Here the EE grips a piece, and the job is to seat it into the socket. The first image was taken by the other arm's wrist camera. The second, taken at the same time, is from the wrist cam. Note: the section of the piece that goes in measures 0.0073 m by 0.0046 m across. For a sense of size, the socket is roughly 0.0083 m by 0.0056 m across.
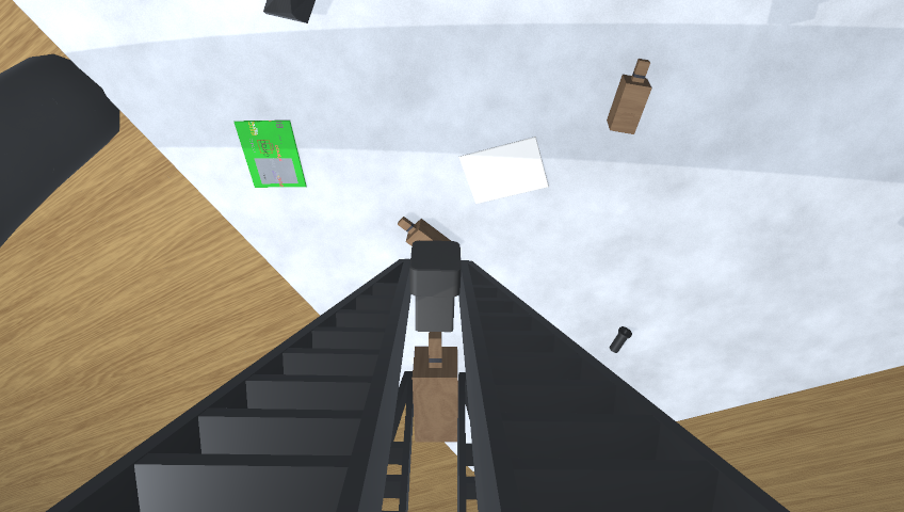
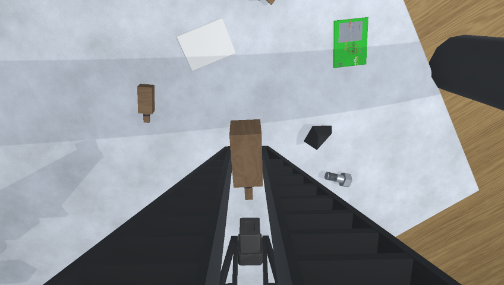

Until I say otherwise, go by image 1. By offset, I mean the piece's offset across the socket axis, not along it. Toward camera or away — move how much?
10 mm toward the camera.
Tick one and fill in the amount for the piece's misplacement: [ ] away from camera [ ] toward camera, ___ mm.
Away from camera, 10 mm
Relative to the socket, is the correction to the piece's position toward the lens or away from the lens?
Toward the lens
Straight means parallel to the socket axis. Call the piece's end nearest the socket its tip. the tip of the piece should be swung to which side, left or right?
right
